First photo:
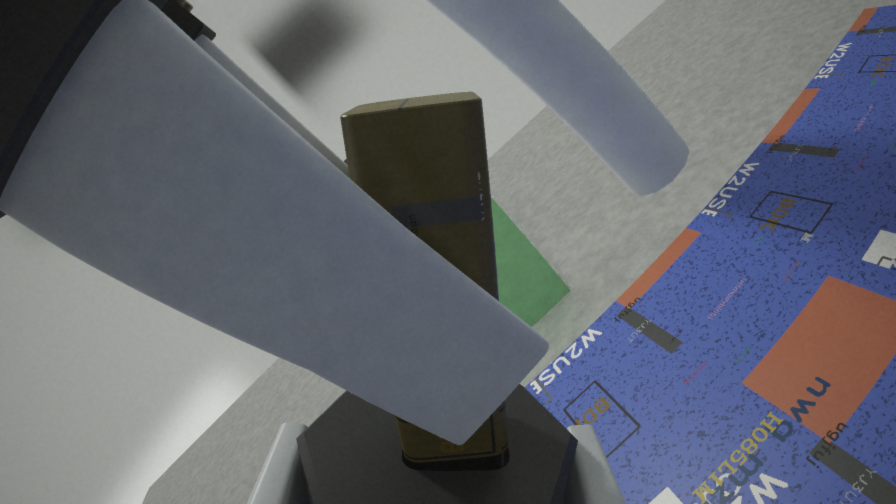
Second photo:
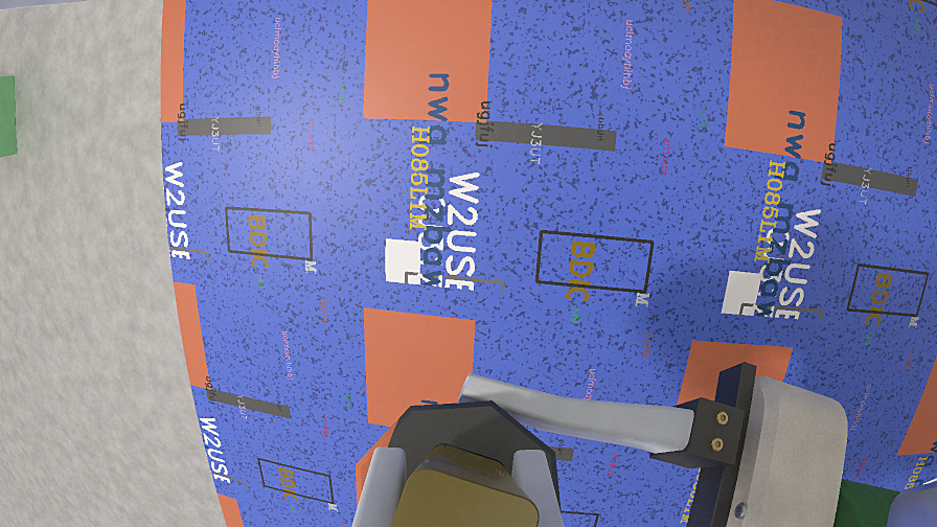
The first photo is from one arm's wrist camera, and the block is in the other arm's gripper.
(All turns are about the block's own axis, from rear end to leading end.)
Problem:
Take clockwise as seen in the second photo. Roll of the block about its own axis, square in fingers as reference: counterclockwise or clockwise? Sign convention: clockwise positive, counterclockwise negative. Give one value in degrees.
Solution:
18
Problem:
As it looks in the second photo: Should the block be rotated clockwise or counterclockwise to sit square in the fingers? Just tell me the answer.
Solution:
Counterclockwise
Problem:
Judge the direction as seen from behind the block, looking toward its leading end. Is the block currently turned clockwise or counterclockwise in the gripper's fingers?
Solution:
Clockwise
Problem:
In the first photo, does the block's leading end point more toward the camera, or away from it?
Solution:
Away
